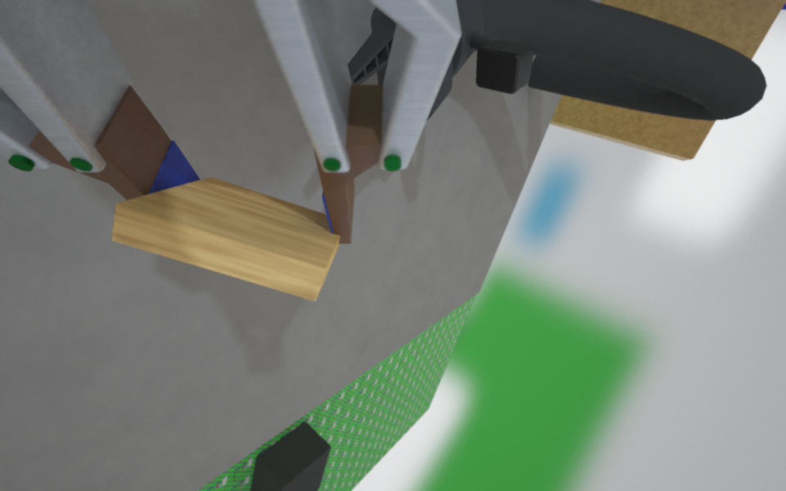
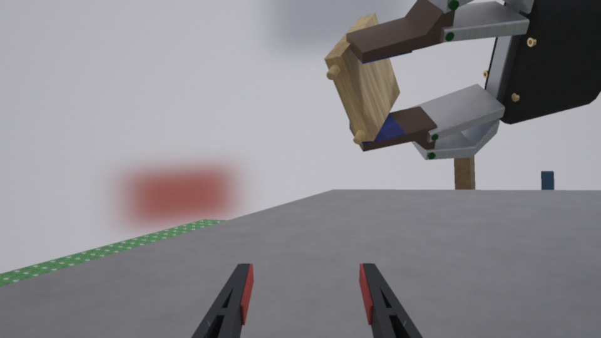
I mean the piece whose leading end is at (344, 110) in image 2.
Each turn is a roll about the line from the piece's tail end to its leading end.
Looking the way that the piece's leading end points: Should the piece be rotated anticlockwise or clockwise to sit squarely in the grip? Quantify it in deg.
19 degrees anticlockwise
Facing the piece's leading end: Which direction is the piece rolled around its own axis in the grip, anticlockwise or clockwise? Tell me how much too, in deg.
19 degrees anticlockwise
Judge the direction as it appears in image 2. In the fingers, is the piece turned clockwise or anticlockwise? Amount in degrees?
19 degrees anticlockwise
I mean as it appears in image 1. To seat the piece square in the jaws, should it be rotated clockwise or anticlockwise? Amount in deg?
19 degrees anticlockwise
